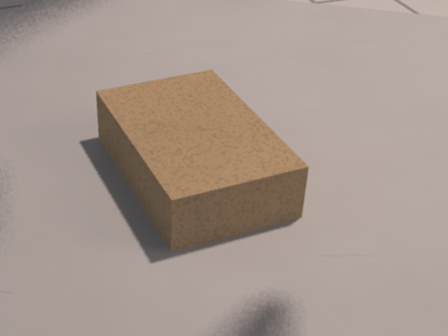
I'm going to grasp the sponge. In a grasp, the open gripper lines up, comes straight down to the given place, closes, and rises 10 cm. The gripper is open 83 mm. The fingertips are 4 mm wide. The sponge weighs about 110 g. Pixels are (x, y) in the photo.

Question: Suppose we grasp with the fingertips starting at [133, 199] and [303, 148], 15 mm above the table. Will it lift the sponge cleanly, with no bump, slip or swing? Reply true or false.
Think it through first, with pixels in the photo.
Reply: Way in: clear.
The fingers overlap it by 11 mm from their tips.
Width at the pads: 59 mm
Once gripped, the pads press on it head-on.
Weight: about 110 g
Center of mass: [193, 150], 22 mm horizontally from the middle of where it's gripped
The pads can hold that.
Answer: true
